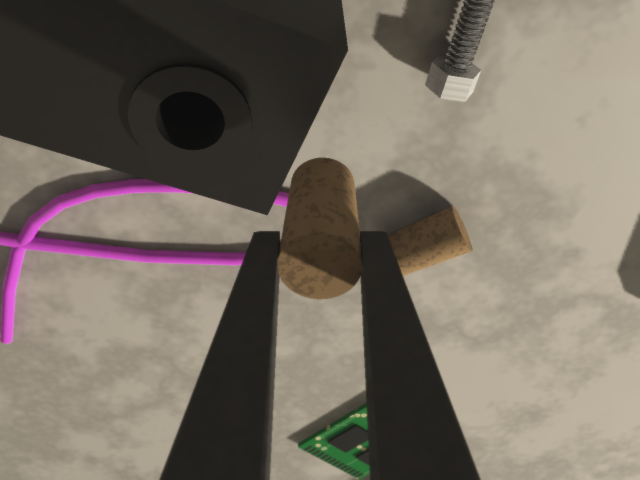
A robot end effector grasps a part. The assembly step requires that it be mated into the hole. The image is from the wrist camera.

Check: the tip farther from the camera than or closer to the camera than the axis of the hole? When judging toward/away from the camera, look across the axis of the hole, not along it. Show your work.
Tip at [322, 185], hole at [190, 121]
Gap along the axis ≈ 9.8 mm
Pushed straight in, it lands at [320, 151]
Its miss has a component of 21.1 px farther from the camera
Scale that way ≈ 4.79 px/mm
Offset = 21.1 / 4.79 = 4.4 mm
Answer: Farther
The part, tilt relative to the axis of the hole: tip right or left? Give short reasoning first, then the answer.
Tip at [322, 185]
20 mm back along its center line: [320, 258]
If it were straight, that would be at [327, 267]
The difference has a component of 8.8 px left
At about 6.76 px/mm, that's 8.8 / 6.76 = 1.3 mm
Its rear end leans asin(1.3 / 20) = 4° that way, so its tip points right
Answer: Right
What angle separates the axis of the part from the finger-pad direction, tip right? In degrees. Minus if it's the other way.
+1
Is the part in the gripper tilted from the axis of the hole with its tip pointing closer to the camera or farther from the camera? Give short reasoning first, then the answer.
Tip at [322, 185]
20 mm back along its center line: [320, 258]
If it were straight, that would be at [327, 267]
The difference has a component of 8.4 px closer to the camera
At about 4.96 px/mm, that's 8.4 / 4.96 = 1.7 mm
Its rear end leans asin(1.7 / 20) = 5° that way, so its tip points farther from the camera
Answer: Farther
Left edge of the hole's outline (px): [155, 119]
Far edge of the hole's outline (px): [190, 150]
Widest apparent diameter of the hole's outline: 70 px
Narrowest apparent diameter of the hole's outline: 57 px
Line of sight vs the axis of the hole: 33 degrees
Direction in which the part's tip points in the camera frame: [0.02, -0.60, 0.80]
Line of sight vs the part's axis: 32 degrees
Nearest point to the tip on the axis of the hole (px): [184, 154]
